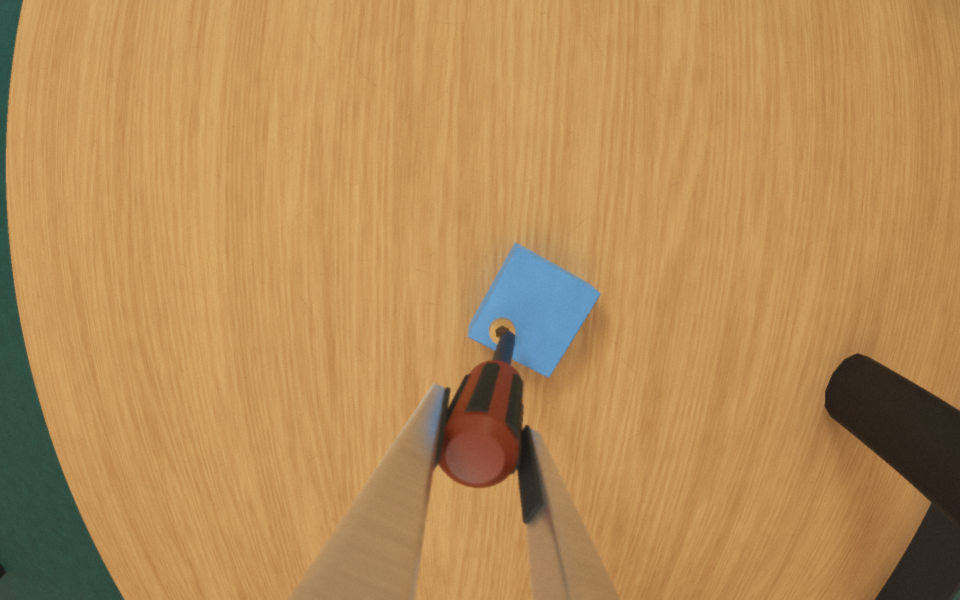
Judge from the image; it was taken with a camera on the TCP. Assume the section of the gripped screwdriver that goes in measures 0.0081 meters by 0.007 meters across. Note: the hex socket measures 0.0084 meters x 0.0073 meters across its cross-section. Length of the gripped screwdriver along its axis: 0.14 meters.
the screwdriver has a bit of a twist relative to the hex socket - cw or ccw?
cw

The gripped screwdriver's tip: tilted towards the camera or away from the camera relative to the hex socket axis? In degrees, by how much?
8° away

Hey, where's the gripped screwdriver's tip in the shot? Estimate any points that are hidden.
x=508, y=337

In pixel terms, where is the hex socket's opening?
x=502, y=332

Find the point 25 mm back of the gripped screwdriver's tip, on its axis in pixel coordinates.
x=505, y=348

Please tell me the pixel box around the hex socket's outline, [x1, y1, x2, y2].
[495, 325, 509, 339]

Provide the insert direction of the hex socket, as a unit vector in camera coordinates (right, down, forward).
[0.00, -0.26, 0.97]

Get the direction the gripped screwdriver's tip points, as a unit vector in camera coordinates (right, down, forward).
[0.11, -0.14, 0.98]

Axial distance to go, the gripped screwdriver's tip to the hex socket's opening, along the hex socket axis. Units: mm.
11 mm

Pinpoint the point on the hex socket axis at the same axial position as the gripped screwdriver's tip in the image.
x=503, y=338

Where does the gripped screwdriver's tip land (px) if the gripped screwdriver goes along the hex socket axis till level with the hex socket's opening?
x=507, y=331

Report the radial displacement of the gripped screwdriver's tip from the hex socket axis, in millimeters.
3
